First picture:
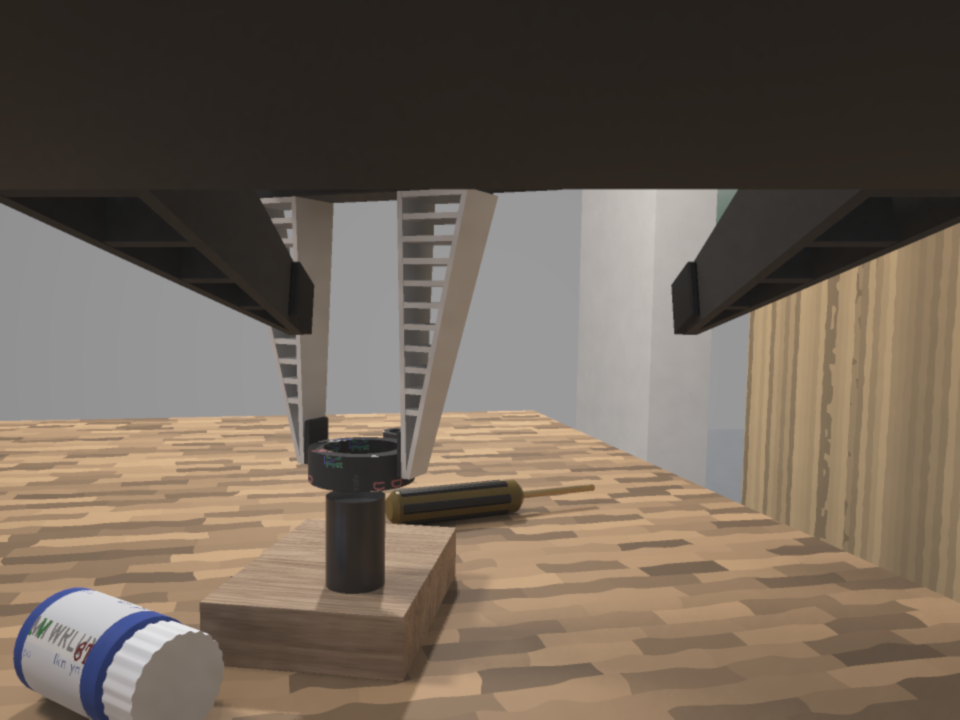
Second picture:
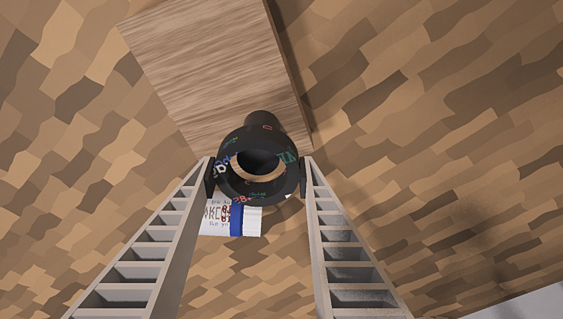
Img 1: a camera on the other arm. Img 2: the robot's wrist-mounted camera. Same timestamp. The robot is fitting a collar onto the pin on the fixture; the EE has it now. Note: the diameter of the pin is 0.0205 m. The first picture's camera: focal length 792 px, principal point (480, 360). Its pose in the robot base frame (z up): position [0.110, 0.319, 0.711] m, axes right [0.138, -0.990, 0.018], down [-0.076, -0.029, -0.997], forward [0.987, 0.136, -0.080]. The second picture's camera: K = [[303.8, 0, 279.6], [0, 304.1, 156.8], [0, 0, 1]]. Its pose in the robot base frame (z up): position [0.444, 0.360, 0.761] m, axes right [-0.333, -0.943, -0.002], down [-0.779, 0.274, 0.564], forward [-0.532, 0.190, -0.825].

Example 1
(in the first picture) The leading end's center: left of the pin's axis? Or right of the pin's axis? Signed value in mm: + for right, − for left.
+2.1
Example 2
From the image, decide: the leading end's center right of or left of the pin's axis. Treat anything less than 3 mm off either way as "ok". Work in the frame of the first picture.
ok
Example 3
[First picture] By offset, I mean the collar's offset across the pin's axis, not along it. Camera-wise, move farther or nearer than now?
Nearer
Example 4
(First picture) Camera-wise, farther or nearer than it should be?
Farther
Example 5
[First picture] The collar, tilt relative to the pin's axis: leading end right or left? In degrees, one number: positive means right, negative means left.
0
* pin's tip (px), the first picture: (355, 495)
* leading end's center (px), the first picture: (362, 479)
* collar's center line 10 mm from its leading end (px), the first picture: (362, 451)
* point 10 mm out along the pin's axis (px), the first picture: (355, 466)
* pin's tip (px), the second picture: (258, 158)
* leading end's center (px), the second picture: (258, 159)
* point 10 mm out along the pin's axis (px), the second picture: (256, 171)
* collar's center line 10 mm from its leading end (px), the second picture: (257, 172)
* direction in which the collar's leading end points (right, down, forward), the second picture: [0.00, -0.57, 0.82]
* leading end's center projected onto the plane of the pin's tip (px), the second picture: (259, 153)
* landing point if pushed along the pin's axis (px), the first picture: (362, 493)
